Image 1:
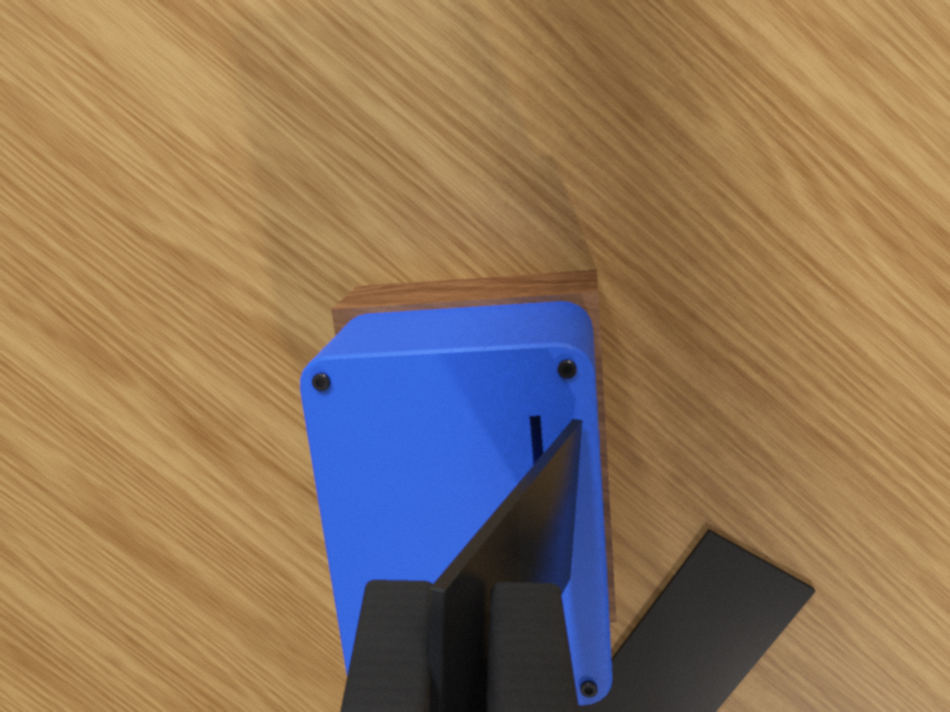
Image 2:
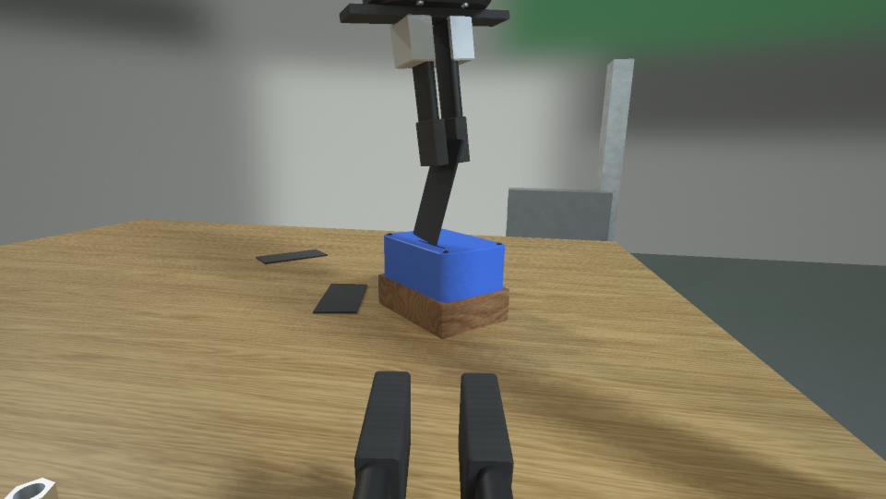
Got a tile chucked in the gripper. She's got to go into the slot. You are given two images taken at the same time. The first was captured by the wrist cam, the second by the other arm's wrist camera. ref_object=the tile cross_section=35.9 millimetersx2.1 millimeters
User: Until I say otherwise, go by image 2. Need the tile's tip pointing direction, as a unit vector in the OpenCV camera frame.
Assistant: [-0.25, 0.95, 0.18]
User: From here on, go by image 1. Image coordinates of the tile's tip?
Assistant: (571, 499)
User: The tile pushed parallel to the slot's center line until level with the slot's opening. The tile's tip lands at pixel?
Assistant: (572, 491)
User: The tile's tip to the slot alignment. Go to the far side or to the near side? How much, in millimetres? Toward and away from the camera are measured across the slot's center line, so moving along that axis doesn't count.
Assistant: 1 mm to the far side
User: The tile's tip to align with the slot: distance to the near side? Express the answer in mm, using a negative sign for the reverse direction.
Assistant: -1
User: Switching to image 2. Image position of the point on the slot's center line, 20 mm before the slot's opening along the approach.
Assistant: (431, 218)
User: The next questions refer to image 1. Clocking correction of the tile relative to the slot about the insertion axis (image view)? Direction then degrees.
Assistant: CCW 7.0 deg
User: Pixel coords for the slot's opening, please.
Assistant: (541, 493)
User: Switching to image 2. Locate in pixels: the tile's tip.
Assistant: (424, 240)
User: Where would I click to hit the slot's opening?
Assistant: (431, 244)
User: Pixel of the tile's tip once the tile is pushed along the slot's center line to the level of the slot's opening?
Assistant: (424, 245)
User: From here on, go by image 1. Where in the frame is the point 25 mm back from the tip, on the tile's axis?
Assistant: (540, 548)
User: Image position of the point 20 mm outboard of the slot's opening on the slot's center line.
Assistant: (536, 539)
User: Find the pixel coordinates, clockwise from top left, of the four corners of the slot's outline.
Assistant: (529, 415), (540, 415), (552, 566), (541, 566)
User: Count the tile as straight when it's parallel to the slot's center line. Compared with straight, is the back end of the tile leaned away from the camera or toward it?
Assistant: Toward the camera
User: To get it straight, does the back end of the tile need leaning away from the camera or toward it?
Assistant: Away from the camera
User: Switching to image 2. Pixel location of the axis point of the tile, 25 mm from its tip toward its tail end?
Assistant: (432, 208)
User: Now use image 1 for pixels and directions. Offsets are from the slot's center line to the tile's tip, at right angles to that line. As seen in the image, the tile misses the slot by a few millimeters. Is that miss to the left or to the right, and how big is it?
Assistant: To the right, 7 mm
